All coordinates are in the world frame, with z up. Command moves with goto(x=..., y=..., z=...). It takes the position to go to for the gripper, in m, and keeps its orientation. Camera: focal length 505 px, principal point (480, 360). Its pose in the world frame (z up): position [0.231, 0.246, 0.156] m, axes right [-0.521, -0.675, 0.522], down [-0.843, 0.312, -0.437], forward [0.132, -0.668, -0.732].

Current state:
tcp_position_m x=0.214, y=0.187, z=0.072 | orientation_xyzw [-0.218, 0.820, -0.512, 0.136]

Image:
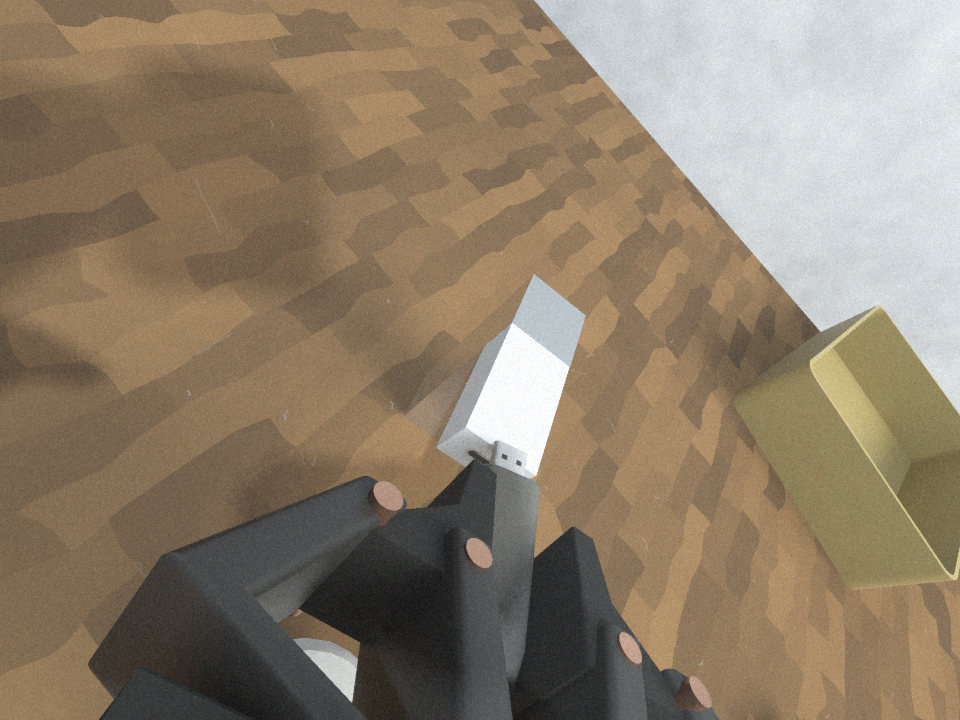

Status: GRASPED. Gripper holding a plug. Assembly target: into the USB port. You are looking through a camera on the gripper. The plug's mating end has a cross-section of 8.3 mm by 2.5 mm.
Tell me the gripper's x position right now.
0.214 m
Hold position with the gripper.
goto(x=0.214, y=0.187, z=0.072)
